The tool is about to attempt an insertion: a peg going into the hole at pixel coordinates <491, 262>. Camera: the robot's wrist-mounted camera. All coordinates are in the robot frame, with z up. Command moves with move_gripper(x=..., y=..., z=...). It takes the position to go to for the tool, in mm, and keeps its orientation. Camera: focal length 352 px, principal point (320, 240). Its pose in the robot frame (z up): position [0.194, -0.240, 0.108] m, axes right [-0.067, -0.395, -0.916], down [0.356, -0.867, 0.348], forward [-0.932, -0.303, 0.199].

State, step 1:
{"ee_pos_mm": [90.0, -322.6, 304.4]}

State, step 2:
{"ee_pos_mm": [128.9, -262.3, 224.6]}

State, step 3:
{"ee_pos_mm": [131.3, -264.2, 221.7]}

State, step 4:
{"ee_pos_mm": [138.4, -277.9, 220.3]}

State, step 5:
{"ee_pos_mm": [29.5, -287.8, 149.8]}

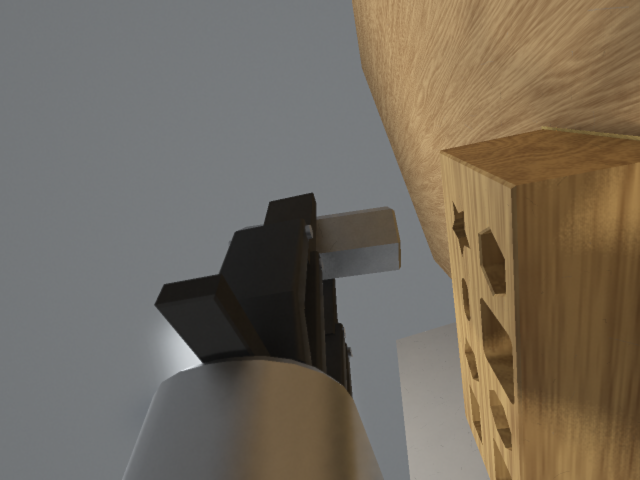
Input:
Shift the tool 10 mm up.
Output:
move_gripper(x=29.5, y=-287.8, z=159.8)
